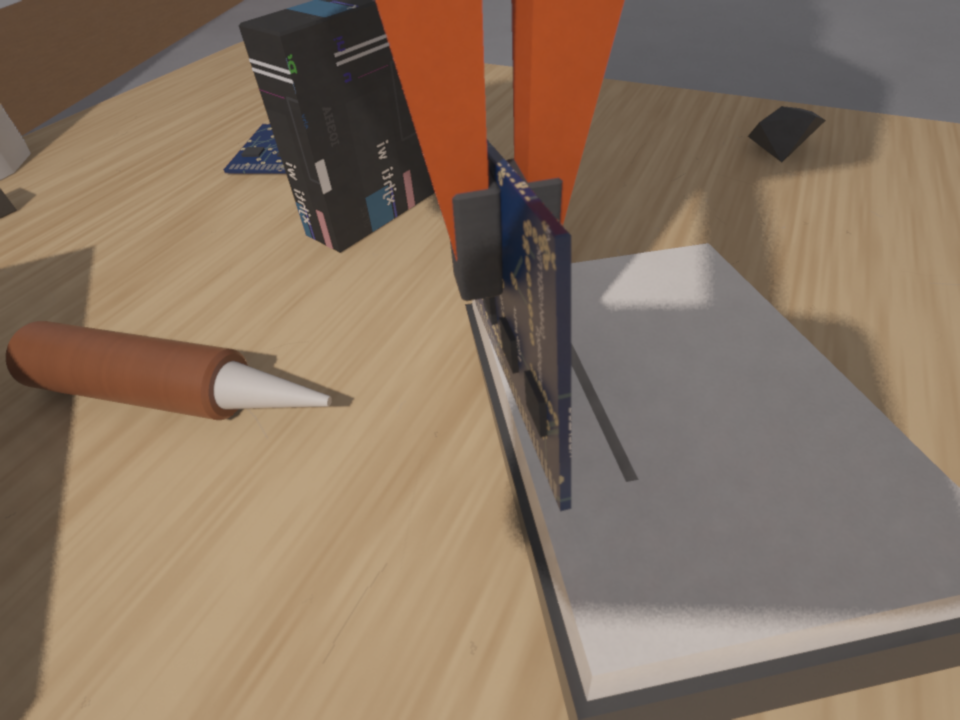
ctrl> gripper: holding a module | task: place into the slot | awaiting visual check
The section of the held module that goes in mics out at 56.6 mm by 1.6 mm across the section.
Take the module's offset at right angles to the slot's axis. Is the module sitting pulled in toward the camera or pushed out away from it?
Pulled in toward the camera, 14.2 mm.
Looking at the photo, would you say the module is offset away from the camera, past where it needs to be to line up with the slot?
No
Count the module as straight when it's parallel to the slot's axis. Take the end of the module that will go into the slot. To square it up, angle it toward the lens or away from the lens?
Away from the lens
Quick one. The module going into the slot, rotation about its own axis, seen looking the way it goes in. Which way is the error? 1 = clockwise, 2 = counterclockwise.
2
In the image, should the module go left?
No
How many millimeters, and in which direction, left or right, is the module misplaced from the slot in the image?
12.2 mm, left
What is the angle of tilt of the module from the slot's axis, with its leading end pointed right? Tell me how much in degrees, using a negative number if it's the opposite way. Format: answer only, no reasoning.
3
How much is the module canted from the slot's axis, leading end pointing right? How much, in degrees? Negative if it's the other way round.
3
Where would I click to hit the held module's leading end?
(512, 383)
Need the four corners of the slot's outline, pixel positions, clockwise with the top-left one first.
(537, 291), (546, 290), (638, 478), (625, 480)
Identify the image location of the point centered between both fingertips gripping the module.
(503, 279)
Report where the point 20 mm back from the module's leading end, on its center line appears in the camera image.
(503, 283)
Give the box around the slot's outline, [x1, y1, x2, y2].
[537, 290, 638, 480]
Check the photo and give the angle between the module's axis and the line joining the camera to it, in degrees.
50°
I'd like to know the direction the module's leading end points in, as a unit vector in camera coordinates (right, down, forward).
[0.10, 0.79, 0.60]
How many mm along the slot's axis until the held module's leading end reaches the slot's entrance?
8.4 mm
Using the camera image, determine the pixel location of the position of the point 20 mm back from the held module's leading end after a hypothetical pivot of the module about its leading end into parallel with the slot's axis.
(509, 287)
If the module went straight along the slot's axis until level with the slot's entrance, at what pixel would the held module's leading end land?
(513, 415)
